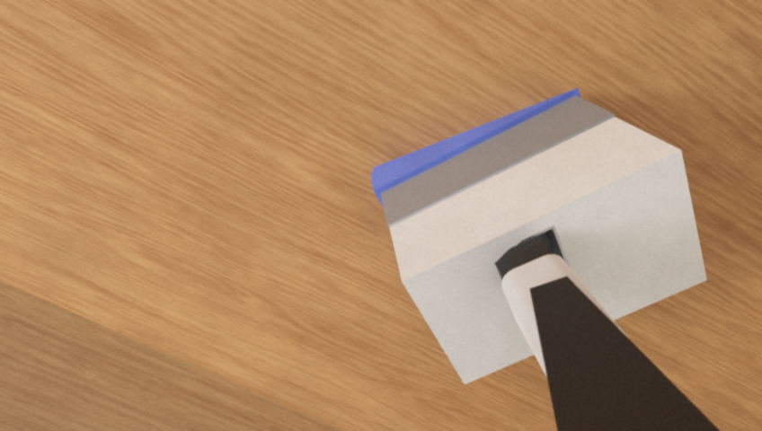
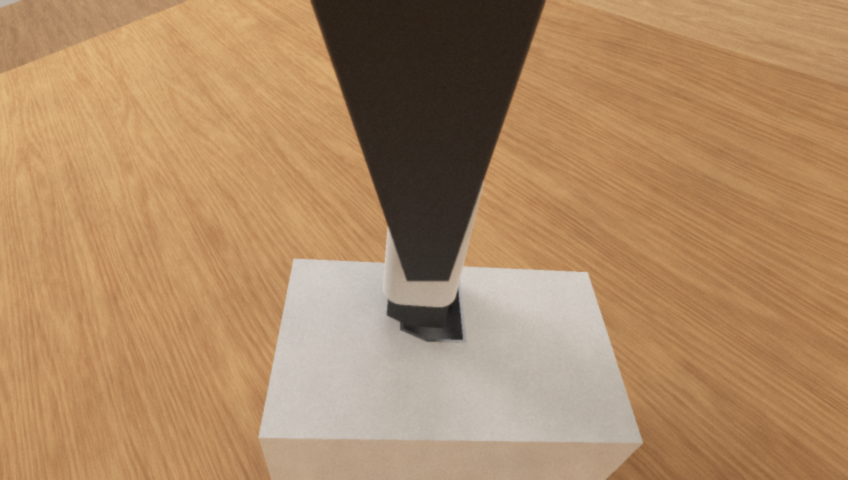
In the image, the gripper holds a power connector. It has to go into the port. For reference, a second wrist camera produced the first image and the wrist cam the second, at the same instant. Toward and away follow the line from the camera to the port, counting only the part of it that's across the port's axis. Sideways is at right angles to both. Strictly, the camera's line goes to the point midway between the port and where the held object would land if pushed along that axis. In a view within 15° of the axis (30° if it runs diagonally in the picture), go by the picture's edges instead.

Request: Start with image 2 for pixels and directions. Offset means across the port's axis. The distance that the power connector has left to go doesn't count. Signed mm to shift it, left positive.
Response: -4.8 mm
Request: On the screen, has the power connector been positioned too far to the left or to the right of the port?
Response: It has been positioned too far to the left.
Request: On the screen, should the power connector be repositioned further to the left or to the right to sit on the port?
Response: It should be repositioned further to the right.
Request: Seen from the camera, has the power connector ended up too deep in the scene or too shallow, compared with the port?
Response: Too deep
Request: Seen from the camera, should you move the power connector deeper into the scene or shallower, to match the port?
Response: Shallower
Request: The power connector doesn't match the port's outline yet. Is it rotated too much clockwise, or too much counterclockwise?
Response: It's rotated too much clockwise.
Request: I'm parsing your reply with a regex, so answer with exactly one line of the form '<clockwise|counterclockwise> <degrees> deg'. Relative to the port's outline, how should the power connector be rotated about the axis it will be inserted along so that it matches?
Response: counterclockwise 2.0 deg
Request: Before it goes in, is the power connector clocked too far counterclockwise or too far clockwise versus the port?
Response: clockwise
